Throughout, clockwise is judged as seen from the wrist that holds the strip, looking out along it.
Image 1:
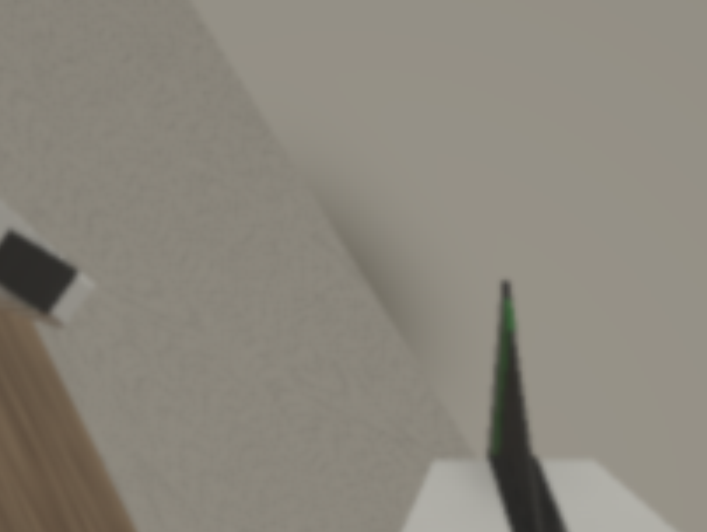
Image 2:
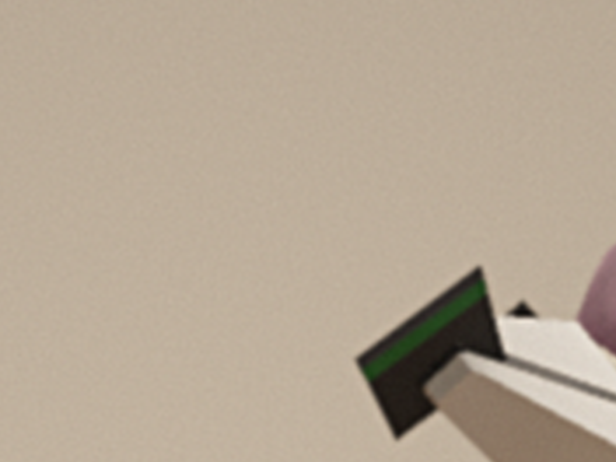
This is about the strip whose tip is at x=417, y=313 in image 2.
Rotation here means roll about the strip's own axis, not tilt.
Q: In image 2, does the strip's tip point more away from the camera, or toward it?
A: Toward
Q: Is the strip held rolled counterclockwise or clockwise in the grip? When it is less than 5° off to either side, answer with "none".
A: none
